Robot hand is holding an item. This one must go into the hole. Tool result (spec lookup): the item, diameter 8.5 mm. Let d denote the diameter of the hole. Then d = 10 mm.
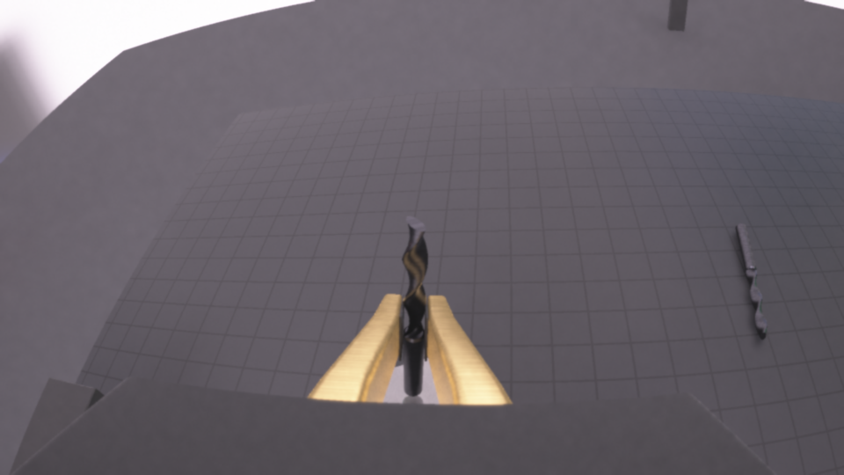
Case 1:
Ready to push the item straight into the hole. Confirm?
Yes. It's lined up and straight, so slide it straight in.
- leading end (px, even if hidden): [413, 389]
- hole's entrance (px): [413, 403]
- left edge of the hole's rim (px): [402, 403]
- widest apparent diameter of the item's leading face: 15 px
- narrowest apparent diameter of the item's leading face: 13 px
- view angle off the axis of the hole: 28°
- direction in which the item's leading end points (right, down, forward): [-0.03, 0.74, 0.67]
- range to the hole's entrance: 23.0 cm
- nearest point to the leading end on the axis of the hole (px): [413, 389]
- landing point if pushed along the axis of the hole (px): [413, 403]
